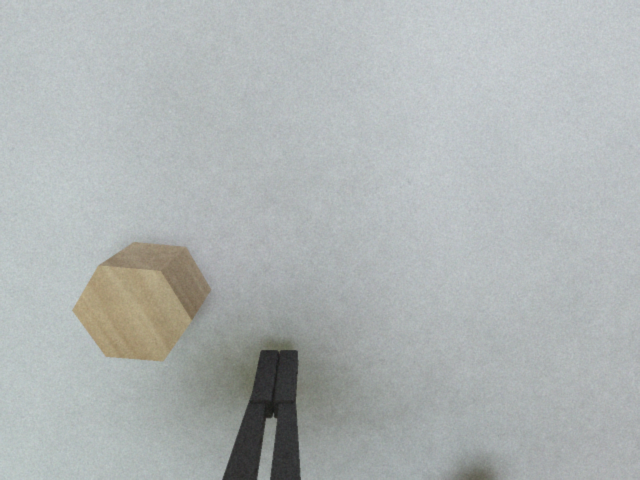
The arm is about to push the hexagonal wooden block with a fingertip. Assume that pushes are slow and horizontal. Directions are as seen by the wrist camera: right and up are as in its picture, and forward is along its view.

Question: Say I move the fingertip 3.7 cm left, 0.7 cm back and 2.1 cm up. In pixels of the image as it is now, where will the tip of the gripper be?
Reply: (177, 308)

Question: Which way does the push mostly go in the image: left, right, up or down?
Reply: left

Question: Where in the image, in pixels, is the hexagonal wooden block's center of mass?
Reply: (148, 299)

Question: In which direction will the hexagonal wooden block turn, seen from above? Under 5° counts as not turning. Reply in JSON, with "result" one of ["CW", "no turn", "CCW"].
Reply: {"result": "no turn"}
